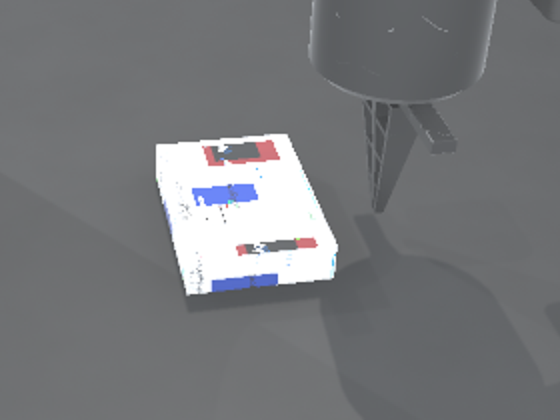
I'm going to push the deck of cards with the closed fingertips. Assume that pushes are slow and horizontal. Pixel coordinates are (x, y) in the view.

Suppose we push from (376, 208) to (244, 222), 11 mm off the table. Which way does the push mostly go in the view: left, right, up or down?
left

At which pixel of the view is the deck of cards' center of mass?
(240, 208)

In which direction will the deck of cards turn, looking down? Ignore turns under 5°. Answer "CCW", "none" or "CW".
CW
